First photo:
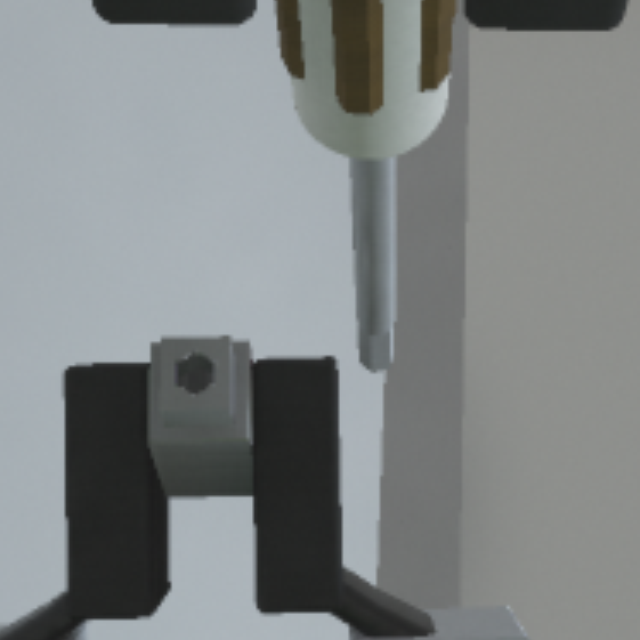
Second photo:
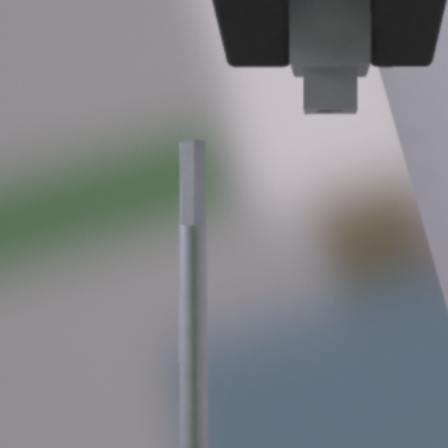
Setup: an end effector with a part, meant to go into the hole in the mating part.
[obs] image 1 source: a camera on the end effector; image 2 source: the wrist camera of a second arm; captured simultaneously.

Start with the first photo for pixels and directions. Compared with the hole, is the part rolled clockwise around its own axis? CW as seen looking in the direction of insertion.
Yes
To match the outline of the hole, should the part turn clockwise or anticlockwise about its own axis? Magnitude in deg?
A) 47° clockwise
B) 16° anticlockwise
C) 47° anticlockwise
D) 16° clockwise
B
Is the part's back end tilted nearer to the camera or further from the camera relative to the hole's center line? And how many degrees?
0°
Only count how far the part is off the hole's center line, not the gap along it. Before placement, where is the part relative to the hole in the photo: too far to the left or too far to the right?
It's too far to the right.
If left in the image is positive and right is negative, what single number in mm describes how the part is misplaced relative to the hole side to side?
-16.5 mm
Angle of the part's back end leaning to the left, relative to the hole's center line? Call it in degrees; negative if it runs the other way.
1
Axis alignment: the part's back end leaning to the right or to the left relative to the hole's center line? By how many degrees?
1° left
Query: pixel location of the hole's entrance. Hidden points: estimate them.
(195, 372)
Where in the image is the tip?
(376, 357)
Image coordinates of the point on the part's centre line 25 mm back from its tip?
(374, 249)
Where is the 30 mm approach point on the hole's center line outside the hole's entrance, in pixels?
(166, 244)
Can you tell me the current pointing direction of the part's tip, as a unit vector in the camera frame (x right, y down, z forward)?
[-0.01, 0.42, 0.91]
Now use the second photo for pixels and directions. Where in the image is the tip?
(192, 140)
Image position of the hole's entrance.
(330, 111)
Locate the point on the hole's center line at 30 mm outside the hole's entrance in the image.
(331, 364)
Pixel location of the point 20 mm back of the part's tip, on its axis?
(193, 310)
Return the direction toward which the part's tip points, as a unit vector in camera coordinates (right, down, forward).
[-0.02, -0.99, 0.10]
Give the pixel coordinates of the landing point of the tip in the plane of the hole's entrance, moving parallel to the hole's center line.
(192, 111)
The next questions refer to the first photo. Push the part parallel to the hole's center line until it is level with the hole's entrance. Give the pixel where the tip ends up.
(376, 370)
